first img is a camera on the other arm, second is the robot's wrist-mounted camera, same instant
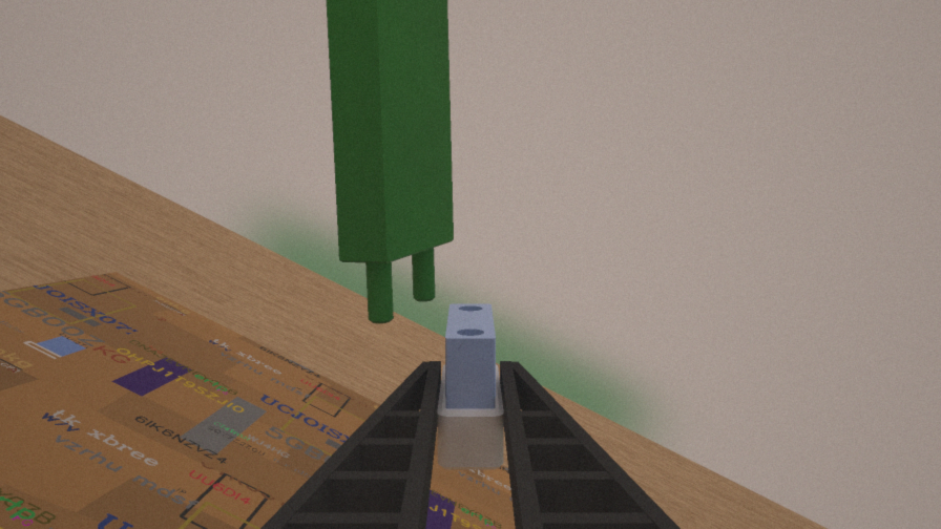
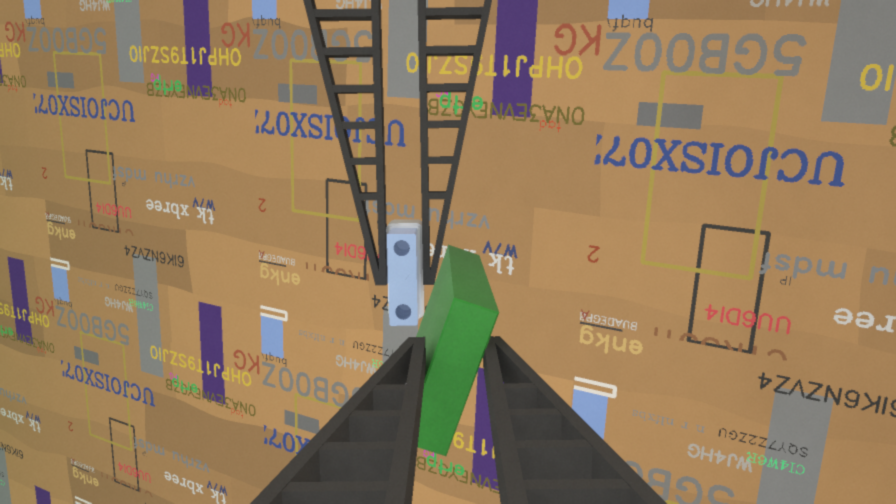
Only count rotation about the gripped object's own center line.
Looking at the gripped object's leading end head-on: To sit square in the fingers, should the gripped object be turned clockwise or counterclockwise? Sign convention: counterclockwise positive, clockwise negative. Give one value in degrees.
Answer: -20
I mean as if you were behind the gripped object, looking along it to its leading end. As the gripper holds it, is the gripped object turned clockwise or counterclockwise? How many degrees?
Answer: clockwise, 20°
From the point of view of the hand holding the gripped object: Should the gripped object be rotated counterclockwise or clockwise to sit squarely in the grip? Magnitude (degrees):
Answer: counterclockwise, 20°
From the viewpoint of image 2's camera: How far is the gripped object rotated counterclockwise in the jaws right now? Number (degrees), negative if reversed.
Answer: -20
